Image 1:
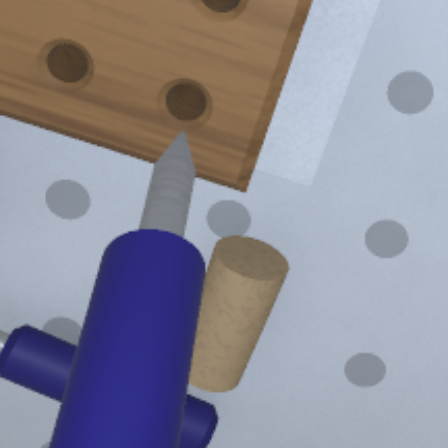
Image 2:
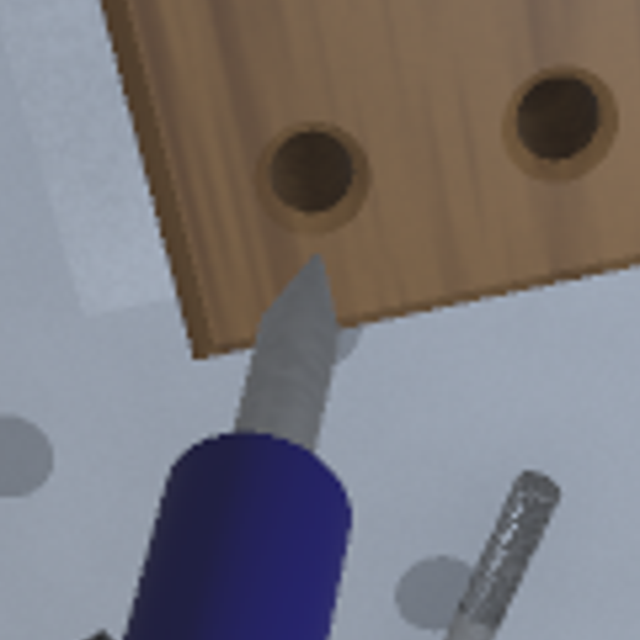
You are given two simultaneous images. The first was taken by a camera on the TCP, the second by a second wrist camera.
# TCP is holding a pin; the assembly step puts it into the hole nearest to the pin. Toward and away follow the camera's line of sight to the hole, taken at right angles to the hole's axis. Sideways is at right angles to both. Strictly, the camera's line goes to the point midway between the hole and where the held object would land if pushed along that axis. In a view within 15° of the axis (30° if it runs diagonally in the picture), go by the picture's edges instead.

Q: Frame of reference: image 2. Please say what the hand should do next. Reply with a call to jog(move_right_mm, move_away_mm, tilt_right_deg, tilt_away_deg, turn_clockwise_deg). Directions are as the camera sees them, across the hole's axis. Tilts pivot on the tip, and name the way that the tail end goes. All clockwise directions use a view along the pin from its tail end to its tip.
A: jog(0.4, -1.6, 13, -8, 0)
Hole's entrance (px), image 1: [184, 104]
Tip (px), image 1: [182, 133]
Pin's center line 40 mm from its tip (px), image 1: [133, 363]
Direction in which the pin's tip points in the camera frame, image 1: [-0.04, -0.58, 0.81]
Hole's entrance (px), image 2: [312, 179]
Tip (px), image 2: [317, 259]
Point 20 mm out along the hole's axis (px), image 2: [330, 317]
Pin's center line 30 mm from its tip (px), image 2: [247, 554]
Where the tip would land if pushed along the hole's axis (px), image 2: [310, 201]
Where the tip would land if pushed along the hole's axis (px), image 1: [193, 111]

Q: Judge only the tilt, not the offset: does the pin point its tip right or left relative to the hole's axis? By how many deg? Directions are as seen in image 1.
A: Left, 8°

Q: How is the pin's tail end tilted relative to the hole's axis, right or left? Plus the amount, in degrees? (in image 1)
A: Right, 8°
